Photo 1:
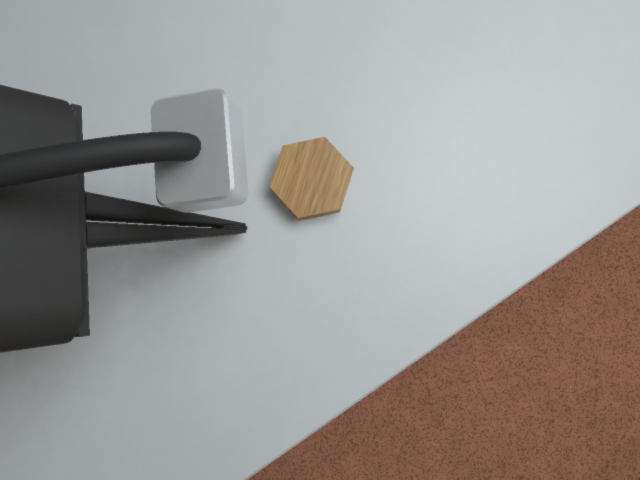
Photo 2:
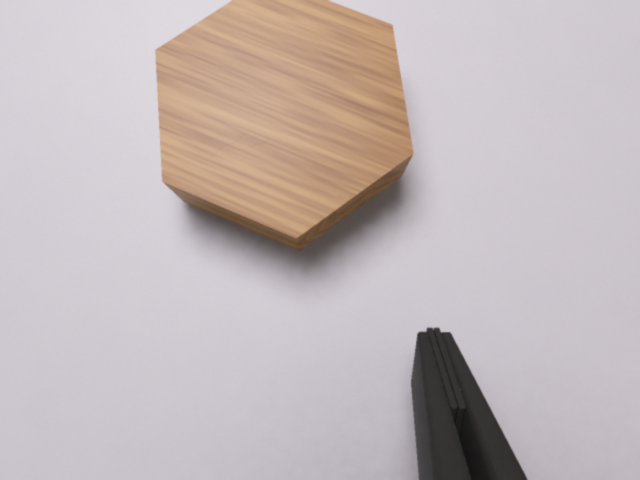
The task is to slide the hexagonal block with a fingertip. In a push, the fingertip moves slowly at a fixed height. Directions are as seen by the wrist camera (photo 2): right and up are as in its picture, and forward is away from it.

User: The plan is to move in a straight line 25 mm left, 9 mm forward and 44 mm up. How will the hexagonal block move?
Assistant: It slides along with almost no turn.
